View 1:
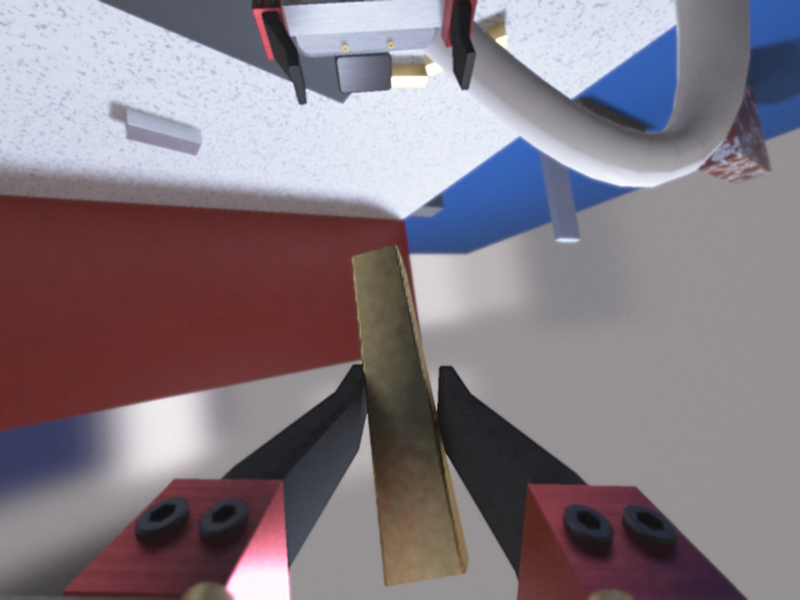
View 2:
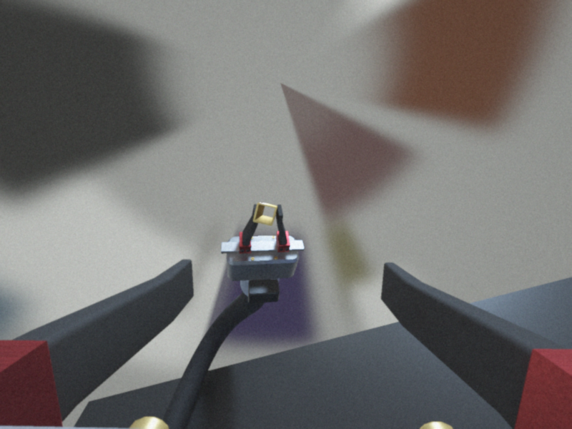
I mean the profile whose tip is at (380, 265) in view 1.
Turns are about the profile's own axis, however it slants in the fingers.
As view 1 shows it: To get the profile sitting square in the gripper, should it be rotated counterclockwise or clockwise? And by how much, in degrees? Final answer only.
clockwise, 13°

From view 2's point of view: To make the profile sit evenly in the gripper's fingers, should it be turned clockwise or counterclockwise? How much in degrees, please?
counterclockwise, 13°

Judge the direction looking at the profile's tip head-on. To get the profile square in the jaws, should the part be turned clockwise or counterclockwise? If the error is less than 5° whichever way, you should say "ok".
counterclockwise
